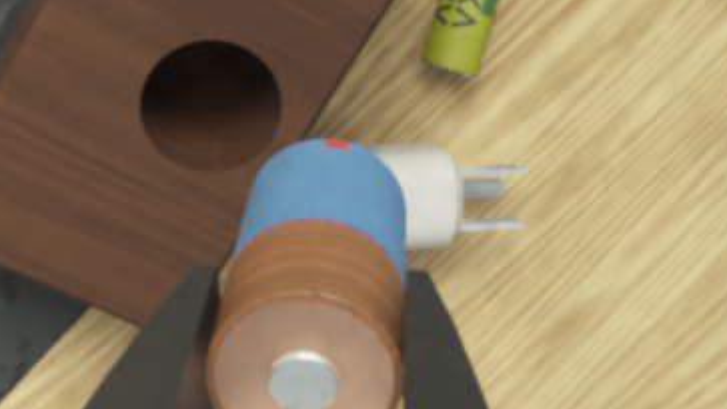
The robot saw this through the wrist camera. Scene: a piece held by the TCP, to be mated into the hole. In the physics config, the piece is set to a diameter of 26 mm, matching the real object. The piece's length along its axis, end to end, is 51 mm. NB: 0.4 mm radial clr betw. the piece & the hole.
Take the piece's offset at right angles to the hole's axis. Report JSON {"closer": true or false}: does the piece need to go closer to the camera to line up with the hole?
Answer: {"closer": true}
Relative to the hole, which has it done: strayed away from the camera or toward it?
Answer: away
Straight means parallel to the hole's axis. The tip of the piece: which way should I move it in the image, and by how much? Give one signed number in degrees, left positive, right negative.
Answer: 11°
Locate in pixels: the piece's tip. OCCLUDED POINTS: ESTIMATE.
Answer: (327,210)
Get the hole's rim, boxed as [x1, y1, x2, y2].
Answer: [140, 40, 281, 171]
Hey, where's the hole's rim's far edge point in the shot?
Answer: (227,170)
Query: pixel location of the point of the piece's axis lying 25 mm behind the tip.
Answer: (317,285)
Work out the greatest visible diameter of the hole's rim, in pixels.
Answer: 142
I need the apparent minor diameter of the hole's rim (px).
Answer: 131
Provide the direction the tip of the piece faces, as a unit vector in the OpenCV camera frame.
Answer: [-0.01, -0.45, 0.89]
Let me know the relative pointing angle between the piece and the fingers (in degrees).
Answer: 0
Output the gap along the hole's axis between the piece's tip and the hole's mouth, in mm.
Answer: 42
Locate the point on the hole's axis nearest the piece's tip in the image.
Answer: (225,199)
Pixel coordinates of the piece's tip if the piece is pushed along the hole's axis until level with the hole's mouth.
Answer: (298,118)
